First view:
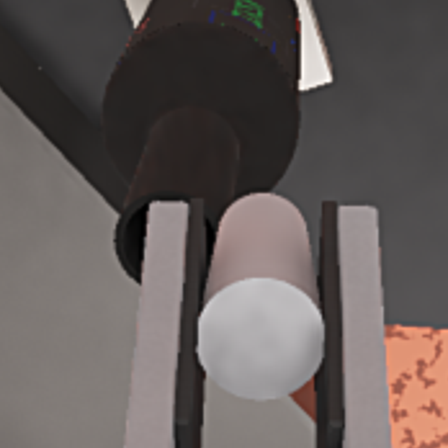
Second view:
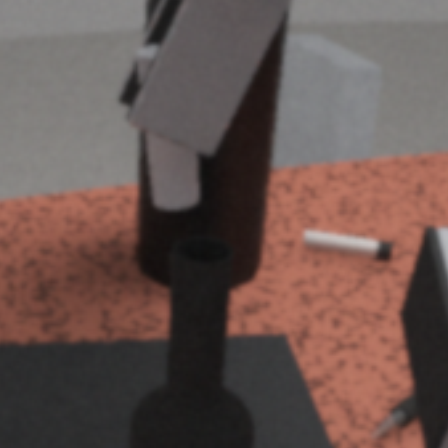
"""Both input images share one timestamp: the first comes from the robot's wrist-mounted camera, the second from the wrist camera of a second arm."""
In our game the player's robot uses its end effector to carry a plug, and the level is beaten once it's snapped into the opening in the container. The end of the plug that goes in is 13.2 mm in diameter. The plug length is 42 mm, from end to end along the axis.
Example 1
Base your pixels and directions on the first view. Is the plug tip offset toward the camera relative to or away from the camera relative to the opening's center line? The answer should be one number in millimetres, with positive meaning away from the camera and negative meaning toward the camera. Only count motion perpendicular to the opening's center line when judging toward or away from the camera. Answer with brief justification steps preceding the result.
The first view: tip at (262, 236), opening at (169, 243)
The second view: tip at (176, 199), opening at (202, 249)
Let g be the gap along the axis, d the offset away from the first view's camera, and s the offset to the right in the first view
s ≈ 12.9 mm
In the first view it looks -4.1 mm out along the axis: 0.39 g + 0.92 d - 0.08 s = -4.1
In the second view it looks 13.2 mm out along the axis: 0.89 g + 0.04 d + 0.46 s = 13.2
Solving: g = 8.5 mm, d = -6.9 mm
Answer: -6.9
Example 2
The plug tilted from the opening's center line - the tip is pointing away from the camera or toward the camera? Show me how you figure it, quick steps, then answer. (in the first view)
If it were straight, the plug would be seen about 22° from end-on
It's seen about 15° from end-on
Its rear end leans 22 - 15 = 7° toward the camera, so its tip points away from the camera
Answer: away
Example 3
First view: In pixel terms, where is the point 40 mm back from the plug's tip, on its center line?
(260, 333)
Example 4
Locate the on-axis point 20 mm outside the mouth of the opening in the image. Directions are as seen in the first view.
(155, 300)
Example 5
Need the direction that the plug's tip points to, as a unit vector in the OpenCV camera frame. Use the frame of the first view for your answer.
[-0.02, -0.30, 0.95]
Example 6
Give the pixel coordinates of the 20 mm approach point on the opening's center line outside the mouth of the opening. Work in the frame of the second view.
(206, 180)
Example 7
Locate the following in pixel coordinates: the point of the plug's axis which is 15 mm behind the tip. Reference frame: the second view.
(171, 148)
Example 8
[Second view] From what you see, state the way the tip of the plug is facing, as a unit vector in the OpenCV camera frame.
[0.07, 0.87, 0.49]
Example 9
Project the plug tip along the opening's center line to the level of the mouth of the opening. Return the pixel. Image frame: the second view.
(175, 227)
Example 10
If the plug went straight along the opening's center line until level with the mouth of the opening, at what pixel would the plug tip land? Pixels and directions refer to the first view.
(264, 214)
